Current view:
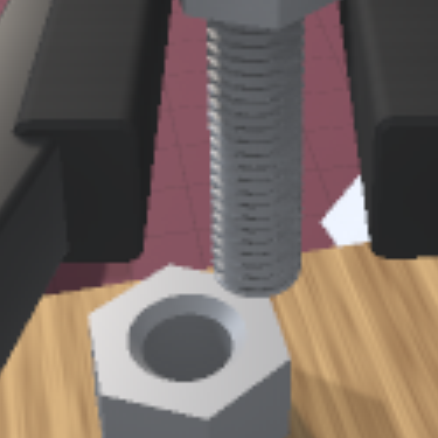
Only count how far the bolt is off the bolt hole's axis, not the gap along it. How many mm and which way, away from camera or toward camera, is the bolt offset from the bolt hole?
1.7 mm toward the camera.
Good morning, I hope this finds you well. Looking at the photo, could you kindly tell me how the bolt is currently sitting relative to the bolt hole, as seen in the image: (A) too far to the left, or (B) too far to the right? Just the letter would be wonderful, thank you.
B
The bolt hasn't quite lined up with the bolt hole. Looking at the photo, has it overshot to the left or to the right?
It has overshot to the right.
